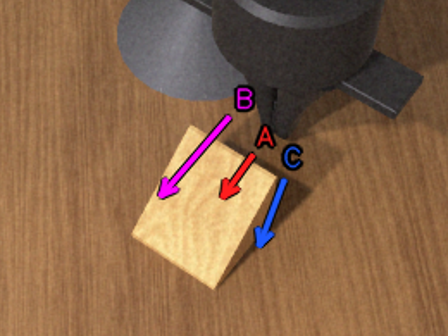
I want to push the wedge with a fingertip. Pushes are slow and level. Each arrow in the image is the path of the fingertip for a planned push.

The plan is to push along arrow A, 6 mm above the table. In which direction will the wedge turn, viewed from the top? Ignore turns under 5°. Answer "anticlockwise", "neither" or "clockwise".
neither
